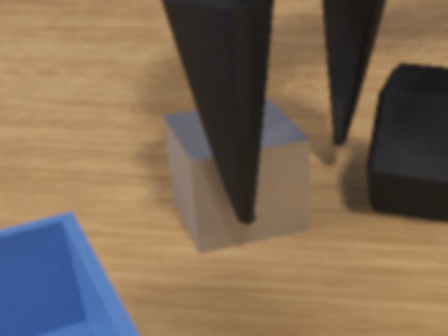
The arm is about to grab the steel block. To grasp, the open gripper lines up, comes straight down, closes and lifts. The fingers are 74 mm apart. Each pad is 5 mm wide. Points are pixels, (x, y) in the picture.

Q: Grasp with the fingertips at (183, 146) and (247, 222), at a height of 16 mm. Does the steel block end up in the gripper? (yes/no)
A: yes
